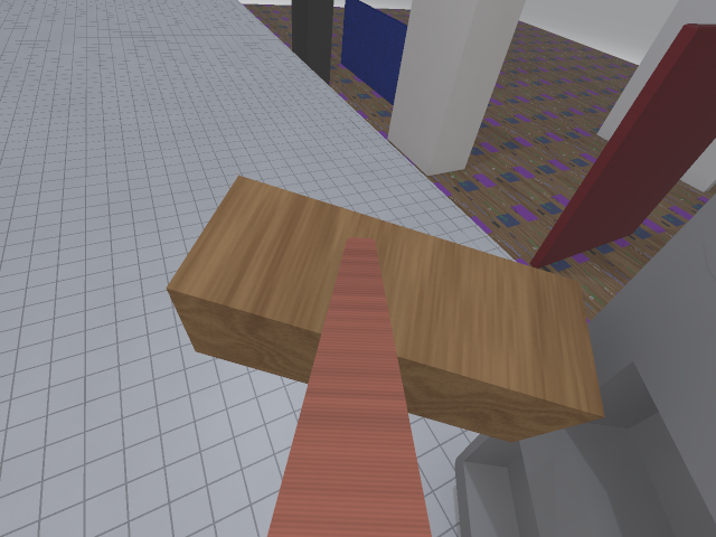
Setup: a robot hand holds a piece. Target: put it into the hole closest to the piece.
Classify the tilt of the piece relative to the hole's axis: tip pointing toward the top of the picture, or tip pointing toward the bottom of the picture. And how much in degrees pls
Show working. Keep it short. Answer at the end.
Tip at (544,365)
50 mm back along its center line: (362,311)
If it were straight, that would be at (355,338)
The difference has a component of 26.2 px toward the top of the picture
At about 3.88 px/mm, that's 26.2 / 3.88 = 6.8 mm
Its tail end leans asin(6.8 / 50) = 8° that way, so its tip points toward the bottom of the picture
Final answer: Down, 8 degrees
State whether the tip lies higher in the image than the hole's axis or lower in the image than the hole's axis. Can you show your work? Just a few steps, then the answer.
Tip at (544,365), hole at (617,463)
Gap along the axis ≈ 13.8 mm
Pushed straight in, it lands at (595,372)
Its miss has a component of 88.4 px toward the top of the picture
Scale that way ≈ 4.33 px/mm
Offset = 88.4 / 4.33 = 20.4 mm
Final answer: Higher
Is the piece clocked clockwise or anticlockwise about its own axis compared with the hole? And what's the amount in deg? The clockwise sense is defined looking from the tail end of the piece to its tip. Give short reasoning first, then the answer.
Across its tip, its midline runs from (538,311) to (550,432)
Matched to the hole, that would run from (533,316) to (557,429)
So it's rolled about 9° clockwise
Final answer: Clockwise, 9 degrees
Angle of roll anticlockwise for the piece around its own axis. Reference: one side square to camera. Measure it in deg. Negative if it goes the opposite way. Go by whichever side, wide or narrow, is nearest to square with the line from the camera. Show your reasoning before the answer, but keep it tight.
Across its tip, its midline runs from (538,311) to (550,432)
Square to the camera, that would run from (558,304) to (529,428)
So it's rolled about 29° anticlockwise
Final answer: 29
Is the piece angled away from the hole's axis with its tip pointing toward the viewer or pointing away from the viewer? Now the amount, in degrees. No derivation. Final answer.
Away, 4 degrees
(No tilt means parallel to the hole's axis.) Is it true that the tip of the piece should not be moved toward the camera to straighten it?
No
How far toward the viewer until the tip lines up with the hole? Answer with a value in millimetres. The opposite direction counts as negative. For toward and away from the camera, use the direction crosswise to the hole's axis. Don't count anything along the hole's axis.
5.5
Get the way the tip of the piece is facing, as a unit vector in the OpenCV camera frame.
[0.96, 0.29, 0.05]
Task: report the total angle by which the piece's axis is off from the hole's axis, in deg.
9 degrees
